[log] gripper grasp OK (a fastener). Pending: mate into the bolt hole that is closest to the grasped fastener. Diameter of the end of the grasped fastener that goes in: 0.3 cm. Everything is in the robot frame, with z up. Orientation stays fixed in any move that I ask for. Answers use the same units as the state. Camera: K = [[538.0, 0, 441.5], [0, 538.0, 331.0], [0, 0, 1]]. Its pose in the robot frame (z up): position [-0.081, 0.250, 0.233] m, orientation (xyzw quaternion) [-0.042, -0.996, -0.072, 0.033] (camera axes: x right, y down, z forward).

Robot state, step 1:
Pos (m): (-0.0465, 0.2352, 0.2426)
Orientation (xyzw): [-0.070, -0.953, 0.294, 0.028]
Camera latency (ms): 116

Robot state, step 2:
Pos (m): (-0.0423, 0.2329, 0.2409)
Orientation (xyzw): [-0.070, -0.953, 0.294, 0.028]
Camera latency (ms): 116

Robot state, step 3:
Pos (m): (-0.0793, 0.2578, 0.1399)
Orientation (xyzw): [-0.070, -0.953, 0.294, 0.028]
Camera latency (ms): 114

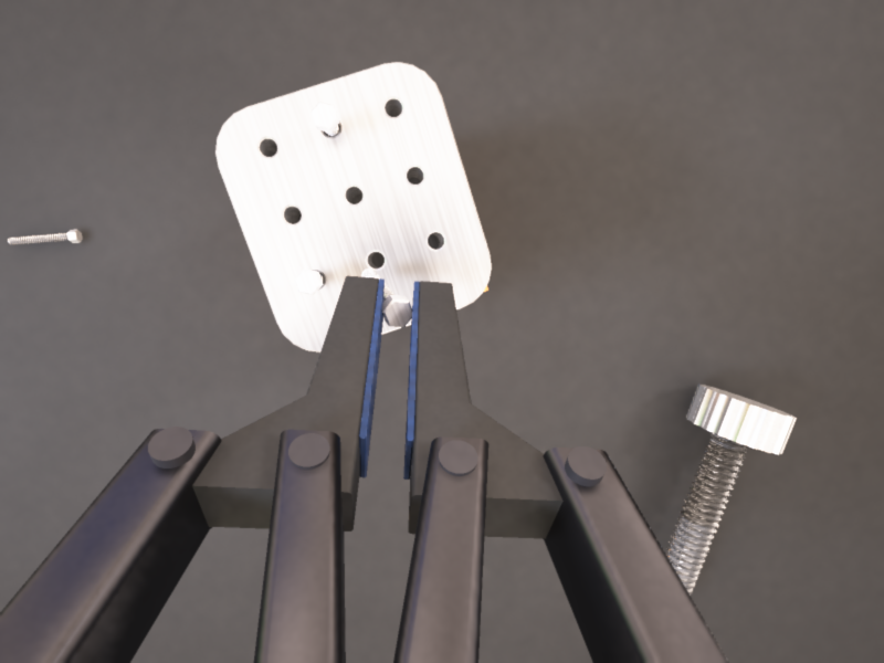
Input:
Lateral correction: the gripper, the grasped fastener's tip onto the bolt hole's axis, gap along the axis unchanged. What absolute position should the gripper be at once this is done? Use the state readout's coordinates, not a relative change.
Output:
(-0.0807, 0.2549, 0.1399)
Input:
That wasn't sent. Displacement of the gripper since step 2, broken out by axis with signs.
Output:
(-0.0370, 0.0249, -0.1010)
